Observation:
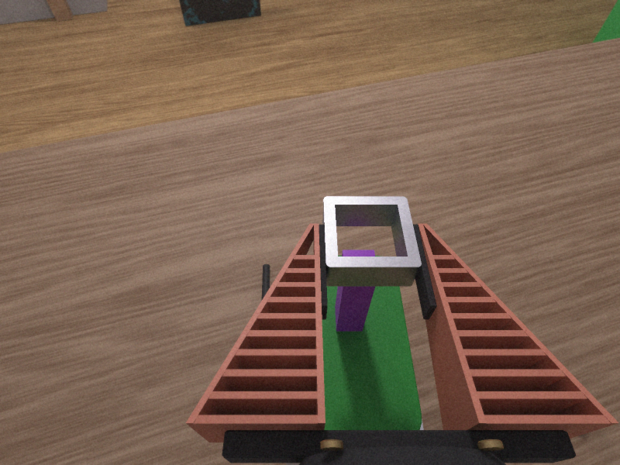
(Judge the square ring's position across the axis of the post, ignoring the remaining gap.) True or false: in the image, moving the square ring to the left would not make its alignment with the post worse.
True

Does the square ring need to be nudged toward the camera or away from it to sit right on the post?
Away from it

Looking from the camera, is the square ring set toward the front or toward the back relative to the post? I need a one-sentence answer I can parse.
It is set toward the front.
